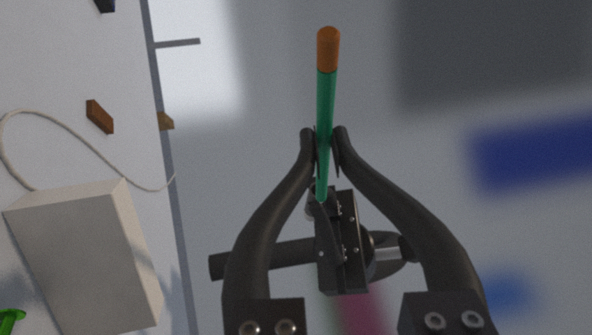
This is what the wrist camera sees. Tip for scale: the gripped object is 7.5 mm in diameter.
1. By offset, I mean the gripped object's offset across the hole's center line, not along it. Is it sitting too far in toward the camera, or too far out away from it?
Too far in toward the camera
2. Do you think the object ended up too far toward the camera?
Yes
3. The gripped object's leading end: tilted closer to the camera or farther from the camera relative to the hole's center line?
farther
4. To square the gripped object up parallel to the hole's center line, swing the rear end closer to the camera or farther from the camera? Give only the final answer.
farther
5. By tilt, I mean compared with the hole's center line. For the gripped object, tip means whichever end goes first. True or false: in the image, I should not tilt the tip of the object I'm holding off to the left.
False
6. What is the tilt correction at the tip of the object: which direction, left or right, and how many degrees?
Left, 6°
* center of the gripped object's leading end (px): (320, 203)
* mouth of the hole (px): (318, 189)
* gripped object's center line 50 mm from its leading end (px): (322, 172)
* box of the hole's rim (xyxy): [311, 183, 325, 196]
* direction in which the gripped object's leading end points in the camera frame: [0.05, 0.46, 0.89]
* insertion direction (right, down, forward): [-0.07, 0.49, 0.87]
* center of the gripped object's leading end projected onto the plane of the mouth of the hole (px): (319, 205)
